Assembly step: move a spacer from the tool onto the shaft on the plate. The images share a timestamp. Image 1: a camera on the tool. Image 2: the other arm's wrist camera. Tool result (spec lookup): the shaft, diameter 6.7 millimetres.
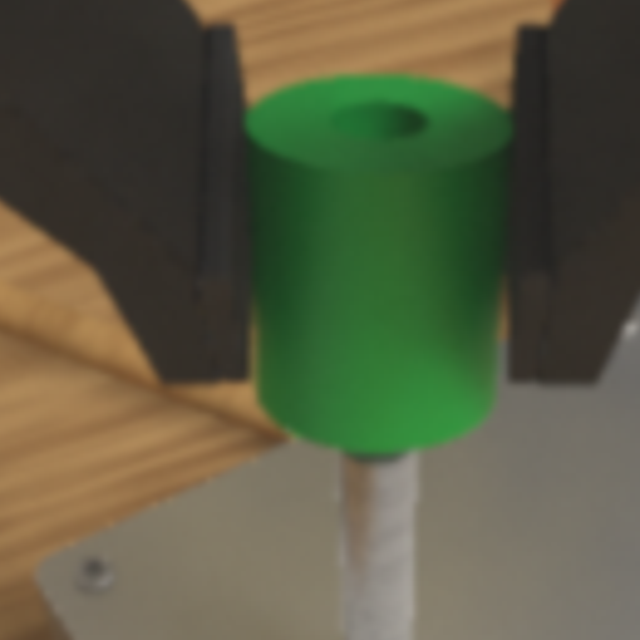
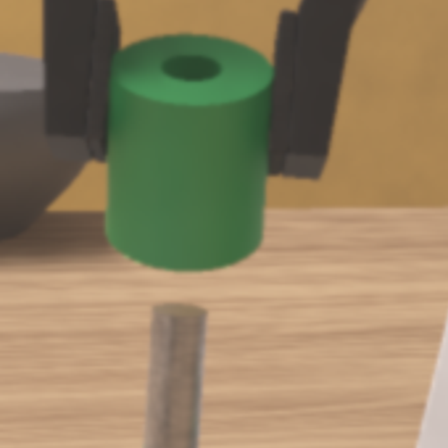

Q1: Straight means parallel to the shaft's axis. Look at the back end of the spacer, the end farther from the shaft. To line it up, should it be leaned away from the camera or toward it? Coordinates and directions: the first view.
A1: Toward it
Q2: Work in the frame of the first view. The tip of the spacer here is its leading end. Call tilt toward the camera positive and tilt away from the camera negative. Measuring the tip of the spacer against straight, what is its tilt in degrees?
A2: +19°
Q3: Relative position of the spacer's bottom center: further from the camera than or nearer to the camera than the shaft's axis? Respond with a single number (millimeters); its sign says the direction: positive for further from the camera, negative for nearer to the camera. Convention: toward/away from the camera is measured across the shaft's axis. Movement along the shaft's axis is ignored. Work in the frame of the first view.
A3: -2.9
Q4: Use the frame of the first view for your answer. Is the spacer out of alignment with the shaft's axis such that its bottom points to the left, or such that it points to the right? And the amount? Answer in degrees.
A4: left, 1 degree
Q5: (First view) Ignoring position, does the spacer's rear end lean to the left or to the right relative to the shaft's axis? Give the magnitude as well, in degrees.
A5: right, 1 degree
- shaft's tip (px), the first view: [376, 435]
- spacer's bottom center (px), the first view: [376, 392]
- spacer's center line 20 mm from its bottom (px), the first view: [379, 144]
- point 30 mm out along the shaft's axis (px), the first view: [373, 153]
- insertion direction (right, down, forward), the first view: [-0.01, 0.55, 0.84]
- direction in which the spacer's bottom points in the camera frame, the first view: [-0.03, 0.79, 0.61]
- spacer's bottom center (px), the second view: [184, 232]
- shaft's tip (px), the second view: [179, 309]
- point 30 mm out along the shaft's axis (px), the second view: [196, 57]
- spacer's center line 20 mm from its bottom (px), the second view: [190, 81]
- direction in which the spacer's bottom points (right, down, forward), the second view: [-0.04, 0.92, 0.38]
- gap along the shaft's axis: 8.6 mm
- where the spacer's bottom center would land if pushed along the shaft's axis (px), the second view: [180, 304]
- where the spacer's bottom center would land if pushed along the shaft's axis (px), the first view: [376, 462]
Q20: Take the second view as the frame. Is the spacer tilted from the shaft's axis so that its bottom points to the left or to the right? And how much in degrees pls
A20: right, 1 degree
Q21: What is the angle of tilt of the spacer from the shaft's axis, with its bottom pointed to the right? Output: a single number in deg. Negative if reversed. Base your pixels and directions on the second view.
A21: 1
